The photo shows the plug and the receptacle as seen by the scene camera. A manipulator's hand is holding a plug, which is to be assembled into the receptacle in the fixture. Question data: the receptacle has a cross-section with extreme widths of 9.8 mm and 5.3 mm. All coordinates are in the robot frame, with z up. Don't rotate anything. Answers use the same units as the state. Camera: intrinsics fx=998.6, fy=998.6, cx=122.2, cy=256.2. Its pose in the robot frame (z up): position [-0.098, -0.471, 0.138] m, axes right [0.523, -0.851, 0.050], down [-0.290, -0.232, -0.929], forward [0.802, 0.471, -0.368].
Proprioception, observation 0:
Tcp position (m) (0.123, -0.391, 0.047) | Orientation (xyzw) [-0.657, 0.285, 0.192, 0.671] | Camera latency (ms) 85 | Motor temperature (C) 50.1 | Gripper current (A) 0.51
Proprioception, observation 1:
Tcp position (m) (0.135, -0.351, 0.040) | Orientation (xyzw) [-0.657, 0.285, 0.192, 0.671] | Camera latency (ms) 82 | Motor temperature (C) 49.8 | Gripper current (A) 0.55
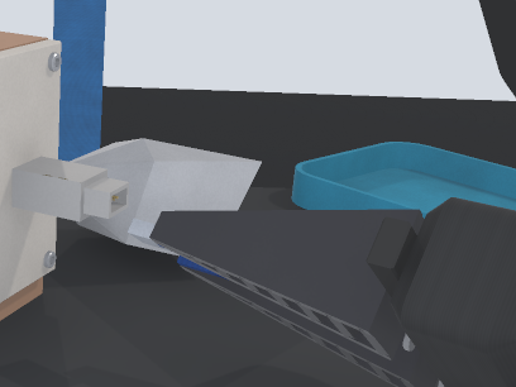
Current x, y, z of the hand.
(0.135, -0.351, 0.040)
